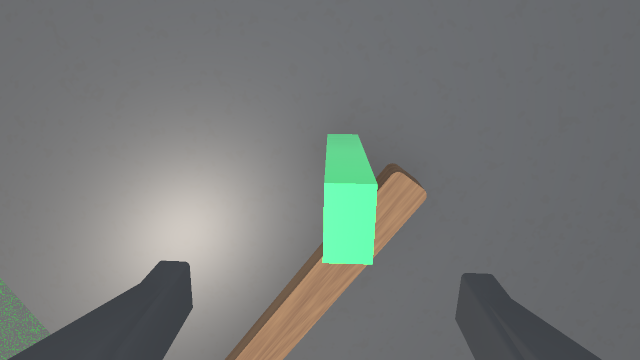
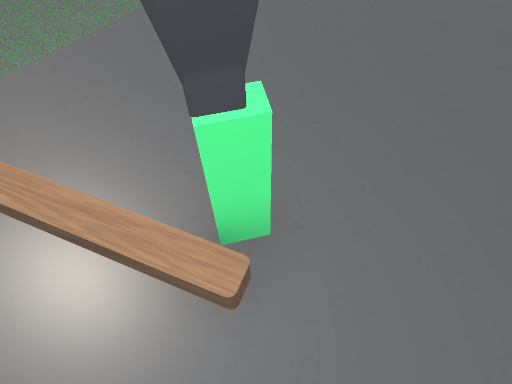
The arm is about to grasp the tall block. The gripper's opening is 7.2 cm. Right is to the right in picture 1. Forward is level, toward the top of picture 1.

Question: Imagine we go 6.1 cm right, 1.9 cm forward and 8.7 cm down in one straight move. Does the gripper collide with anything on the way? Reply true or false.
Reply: true
